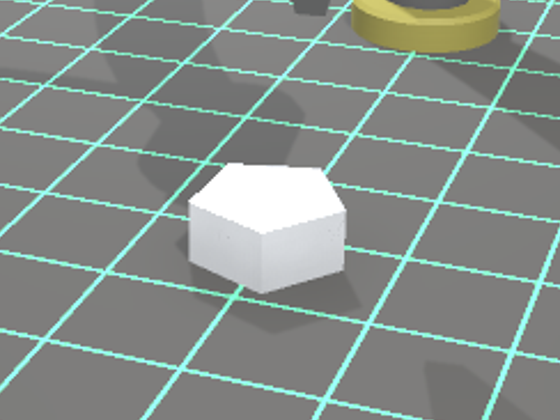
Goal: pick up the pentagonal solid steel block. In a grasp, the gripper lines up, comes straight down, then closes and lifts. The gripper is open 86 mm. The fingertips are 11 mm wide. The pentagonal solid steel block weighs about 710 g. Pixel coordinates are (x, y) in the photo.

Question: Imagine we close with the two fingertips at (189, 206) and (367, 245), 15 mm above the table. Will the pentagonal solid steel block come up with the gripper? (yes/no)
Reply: yes
